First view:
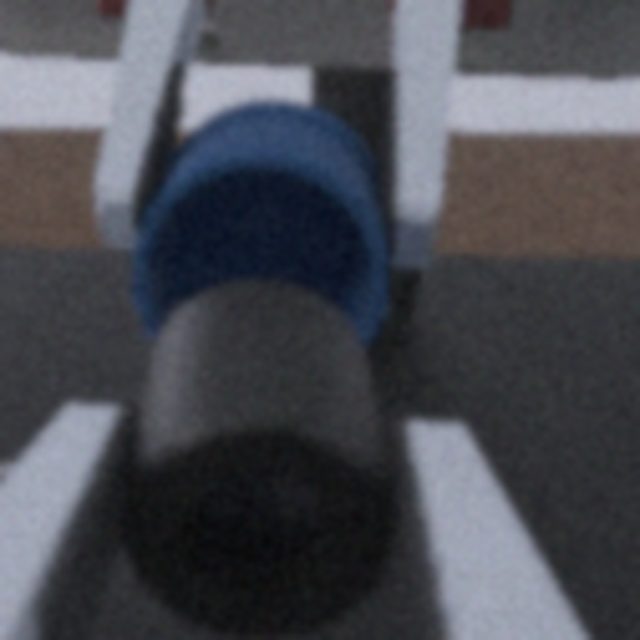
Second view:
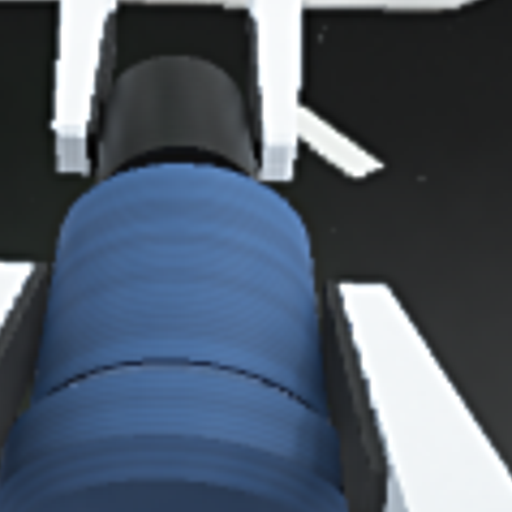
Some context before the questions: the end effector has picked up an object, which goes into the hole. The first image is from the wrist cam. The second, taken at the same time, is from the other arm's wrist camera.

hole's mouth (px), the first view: [258, 279]
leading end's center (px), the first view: [258, 379]
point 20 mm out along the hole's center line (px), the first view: [245, 351]
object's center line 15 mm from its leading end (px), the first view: [258, 480]
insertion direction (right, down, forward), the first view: [0.11, -0.24, 0.96]
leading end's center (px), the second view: [178, 216]
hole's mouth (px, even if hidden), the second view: [183, 252]
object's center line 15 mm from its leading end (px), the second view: [175, 144]
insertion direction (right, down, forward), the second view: [-0.07, 0.61, -0.79]
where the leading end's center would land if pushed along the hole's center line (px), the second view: [175, 291]
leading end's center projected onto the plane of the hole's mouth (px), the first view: [264, 338]
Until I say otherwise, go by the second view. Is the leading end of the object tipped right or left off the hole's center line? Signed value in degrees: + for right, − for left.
3
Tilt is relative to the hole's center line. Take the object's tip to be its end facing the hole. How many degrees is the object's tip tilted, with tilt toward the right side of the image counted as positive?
3°
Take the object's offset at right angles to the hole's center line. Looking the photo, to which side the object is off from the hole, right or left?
Left
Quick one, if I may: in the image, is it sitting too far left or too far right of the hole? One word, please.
left
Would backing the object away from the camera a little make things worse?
Yes
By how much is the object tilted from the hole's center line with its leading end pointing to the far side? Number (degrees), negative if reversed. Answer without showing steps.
-9
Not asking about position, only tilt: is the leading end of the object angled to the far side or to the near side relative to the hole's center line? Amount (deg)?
9° to the near side
